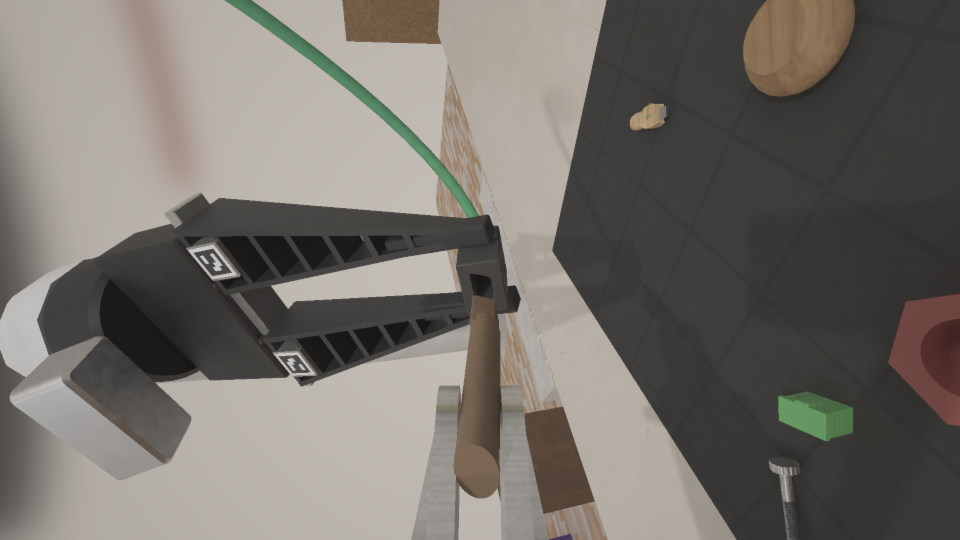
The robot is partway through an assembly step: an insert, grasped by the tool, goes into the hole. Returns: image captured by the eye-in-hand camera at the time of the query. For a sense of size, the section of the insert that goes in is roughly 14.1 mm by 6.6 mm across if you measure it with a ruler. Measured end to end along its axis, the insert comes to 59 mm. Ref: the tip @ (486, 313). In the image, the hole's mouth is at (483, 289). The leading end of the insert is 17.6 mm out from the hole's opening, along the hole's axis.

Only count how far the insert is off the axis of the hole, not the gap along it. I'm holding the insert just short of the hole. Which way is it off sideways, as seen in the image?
Right.
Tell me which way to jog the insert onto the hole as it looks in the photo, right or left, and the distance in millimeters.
Left, 1 millimeter
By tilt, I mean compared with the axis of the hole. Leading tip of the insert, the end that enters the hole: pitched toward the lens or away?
Away
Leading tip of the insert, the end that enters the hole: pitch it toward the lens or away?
Toward the lens
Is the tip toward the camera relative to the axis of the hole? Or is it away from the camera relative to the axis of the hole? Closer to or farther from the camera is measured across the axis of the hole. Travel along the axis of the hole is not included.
Toward
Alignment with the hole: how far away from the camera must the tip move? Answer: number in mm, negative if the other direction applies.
5
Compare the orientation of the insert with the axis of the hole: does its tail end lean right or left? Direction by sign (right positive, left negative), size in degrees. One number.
-1.6
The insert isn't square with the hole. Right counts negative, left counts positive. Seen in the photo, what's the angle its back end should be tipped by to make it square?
-1.6°
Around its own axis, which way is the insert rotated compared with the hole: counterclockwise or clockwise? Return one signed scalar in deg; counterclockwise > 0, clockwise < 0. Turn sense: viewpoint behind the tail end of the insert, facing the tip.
-0.7
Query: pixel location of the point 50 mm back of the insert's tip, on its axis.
(478, 436)
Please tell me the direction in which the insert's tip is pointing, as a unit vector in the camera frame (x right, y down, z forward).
[0.05, -0.42, 0.91]
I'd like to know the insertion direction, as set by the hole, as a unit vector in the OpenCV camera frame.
[0.02, -0.59, 0.81]
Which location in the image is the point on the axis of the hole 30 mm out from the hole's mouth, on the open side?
(481, 353)
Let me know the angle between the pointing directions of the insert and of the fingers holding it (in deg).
29.6 degrees
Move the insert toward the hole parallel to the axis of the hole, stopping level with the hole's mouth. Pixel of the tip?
(487, 278)
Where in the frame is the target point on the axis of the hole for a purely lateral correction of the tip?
(482, 324)
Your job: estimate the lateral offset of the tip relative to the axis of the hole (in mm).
5 mm
